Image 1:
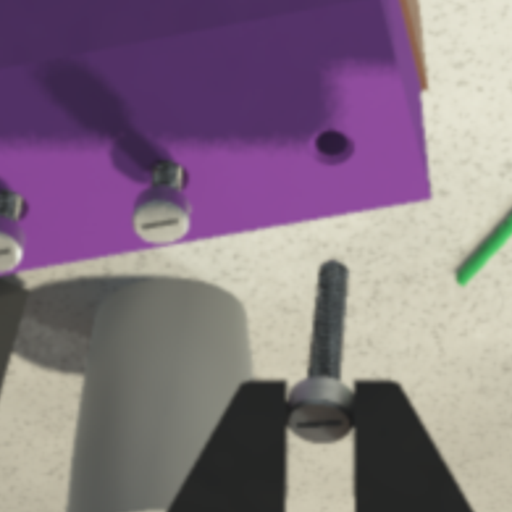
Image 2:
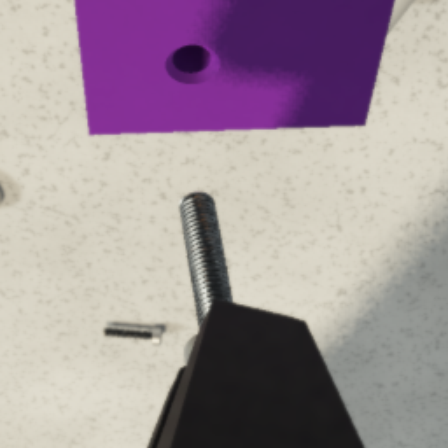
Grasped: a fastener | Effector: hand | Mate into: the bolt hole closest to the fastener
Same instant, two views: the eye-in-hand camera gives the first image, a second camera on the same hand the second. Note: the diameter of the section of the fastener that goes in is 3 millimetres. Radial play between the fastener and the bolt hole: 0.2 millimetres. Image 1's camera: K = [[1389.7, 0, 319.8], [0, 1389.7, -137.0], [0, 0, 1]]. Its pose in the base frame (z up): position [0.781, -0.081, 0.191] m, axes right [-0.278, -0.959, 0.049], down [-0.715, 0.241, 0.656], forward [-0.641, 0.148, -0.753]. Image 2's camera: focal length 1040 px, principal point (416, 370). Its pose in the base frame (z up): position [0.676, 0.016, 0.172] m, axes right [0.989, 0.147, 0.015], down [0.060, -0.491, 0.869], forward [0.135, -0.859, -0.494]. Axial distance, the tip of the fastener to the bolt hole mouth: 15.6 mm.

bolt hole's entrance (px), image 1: (331, 147)
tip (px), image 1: (333, 270)
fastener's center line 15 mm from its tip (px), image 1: (321, 402)
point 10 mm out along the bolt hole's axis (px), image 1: (332, 215)
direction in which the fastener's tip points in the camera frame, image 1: [0.08, -0.50, 0.86]
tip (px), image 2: (196, 203)
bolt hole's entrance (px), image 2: (192, 64)
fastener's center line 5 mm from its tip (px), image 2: (204, 249)
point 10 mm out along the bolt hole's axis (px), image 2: (207, 151)
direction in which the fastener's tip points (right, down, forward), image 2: [-0.24, -0.83, 0.51]
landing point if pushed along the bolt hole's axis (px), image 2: (173, 62)
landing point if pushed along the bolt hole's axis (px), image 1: (332, 159)
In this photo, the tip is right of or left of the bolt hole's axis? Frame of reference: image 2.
left
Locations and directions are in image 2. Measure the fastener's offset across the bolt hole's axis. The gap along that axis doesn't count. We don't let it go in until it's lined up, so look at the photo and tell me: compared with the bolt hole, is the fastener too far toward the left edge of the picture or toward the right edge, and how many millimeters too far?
Toward the left edge, 1.6 mm
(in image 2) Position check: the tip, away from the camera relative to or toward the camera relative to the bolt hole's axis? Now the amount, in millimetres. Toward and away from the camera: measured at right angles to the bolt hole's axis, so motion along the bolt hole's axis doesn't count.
toward, 0.5 mm
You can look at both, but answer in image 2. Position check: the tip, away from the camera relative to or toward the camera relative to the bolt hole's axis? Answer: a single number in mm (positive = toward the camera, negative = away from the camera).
0.5
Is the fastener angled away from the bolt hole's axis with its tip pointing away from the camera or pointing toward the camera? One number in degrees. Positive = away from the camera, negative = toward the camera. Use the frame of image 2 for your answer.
5
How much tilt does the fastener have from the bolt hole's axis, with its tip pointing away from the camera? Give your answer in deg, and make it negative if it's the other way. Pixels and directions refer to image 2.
5
